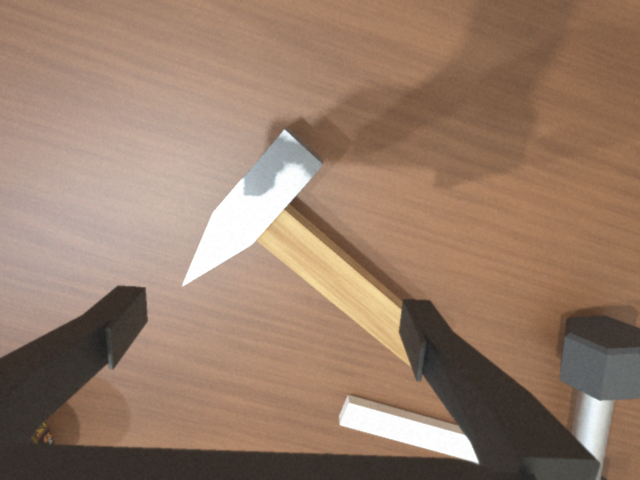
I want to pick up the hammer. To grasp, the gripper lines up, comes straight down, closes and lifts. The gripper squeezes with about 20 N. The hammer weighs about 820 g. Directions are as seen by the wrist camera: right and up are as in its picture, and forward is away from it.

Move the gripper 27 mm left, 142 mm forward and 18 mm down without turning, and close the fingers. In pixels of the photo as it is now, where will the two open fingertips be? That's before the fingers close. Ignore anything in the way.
(185, 300) and (327, 307)

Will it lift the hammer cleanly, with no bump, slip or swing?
No

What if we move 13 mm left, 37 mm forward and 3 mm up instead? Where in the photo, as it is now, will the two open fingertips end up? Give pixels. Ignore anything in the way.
(149, 286) and (360, 296)

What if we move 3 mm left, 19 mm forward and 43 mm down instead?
(157, 396) and (386, 405)

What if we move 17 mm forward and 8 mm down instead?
(162, 317) and (393, 327)
